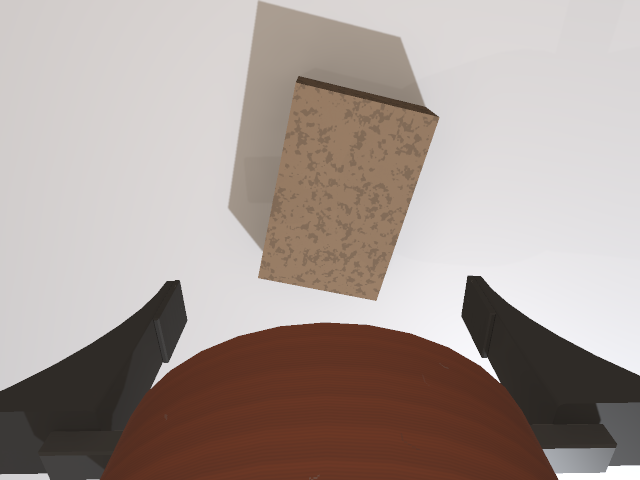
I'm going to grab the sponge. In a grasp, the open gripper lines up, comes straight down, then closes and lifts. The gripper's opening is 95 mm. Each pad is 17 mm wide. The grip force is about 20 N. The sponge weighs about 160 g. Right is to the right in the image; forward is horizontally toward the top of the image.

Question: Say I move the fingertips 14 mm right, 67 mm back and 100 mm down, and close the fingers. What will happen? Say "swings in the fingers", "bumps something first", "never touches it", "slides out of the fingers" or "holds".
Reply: never touches it
